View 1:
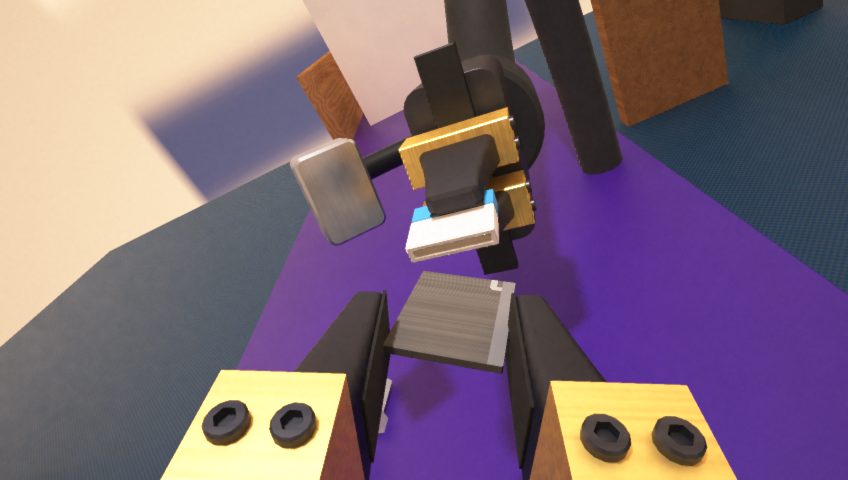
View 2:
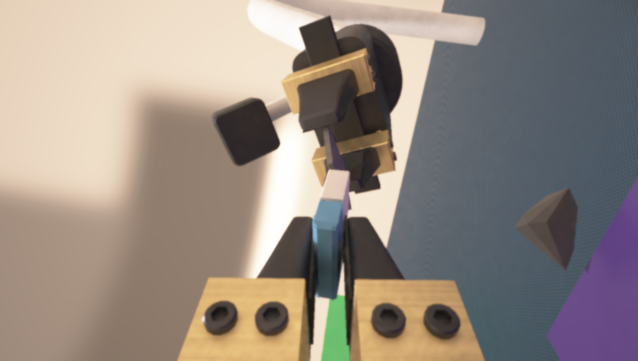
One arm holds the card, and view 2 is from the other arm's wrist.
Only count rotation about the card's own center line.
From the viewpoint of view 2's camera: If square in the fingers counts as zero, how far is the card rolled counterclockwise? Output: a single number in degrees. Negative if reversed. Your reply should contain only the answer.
1
